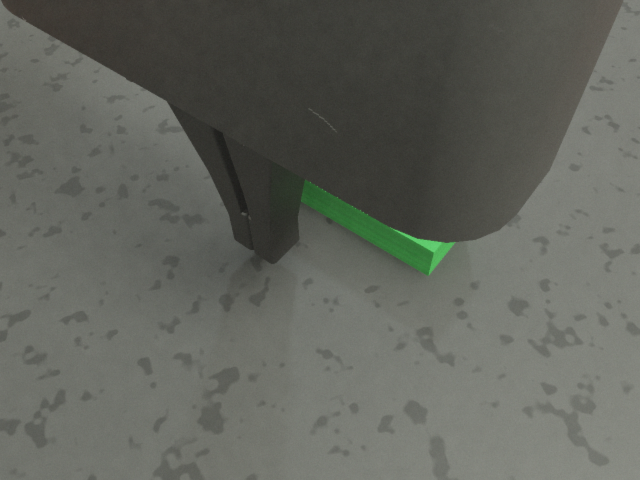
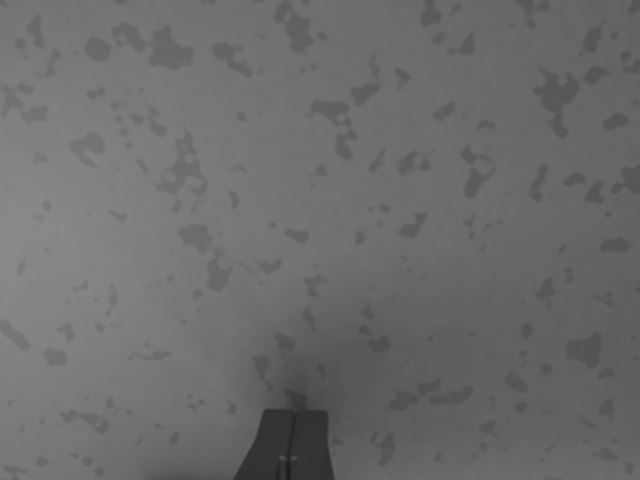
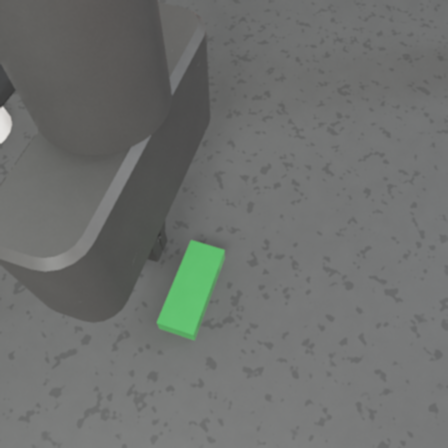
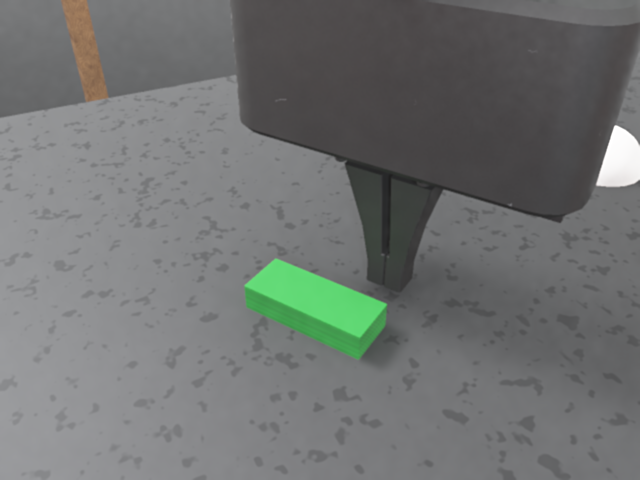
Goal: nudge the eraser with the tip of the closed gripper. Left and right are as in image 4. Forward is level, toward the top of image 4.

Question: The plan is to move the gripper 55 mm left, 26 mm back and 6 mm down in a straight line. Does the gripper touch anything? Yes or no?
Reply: Yes
